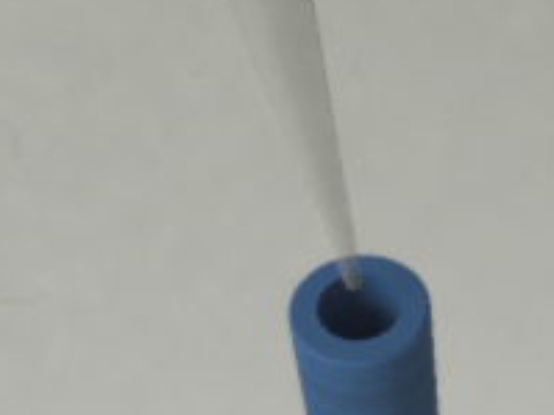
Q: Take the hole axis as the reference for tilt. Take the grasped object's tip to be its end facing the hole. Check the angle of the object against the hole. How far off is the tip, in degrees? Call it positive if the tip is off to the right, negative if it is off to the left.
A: +6°
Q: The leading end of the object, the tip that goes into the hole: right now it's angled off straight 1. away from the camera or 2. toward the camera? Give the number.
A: 2
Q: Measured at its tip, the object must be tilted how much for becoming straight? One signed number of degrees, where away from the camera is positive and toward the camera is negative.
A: +2°
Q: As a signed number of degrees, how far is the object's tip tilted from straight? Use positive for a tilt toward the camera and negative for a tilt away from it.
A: +2°
